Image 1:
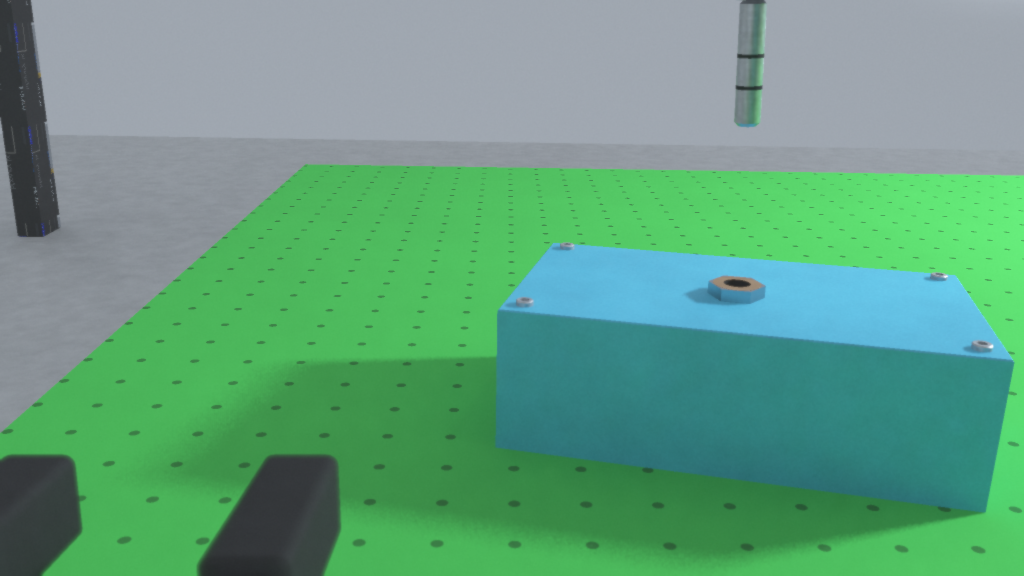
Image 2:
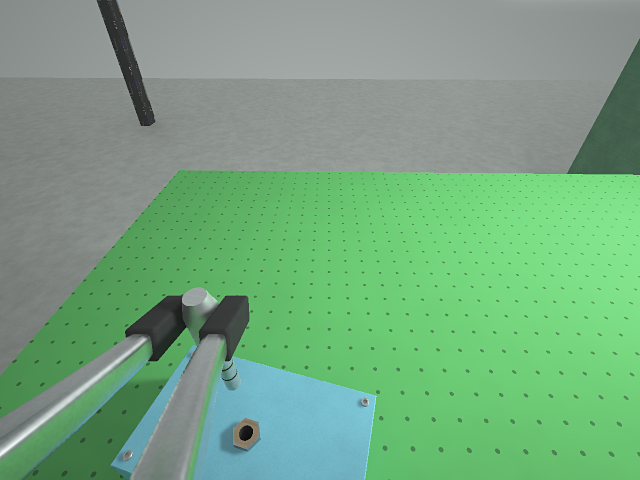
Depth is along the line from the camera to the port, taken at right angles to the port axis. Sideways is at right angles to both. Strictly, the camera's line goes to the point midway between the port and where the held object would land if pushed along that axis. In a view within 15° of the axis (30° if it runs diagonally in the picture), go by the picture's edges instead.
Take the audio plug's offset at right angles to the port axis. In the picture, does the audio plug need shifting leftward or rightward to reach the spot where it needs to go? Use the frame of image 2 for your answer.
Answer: It needs shifting leftward.
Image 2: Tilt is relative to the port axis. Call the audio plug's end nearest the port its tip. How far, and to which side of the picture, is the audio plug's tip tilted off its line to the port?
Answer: 3° to the right
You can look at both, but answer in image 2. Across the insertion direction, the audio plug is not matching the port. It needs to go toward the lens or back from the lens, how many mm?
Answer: Toward the lens, 4 mm.
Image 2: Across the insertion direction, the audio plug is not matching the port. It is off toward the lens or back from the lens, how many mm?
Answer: Back from the lens, 4 mm.
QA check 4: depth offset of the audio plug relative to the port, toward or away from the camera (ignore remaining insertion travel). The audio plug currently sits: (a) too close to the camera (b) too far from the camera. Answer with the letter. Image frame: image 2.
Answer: b
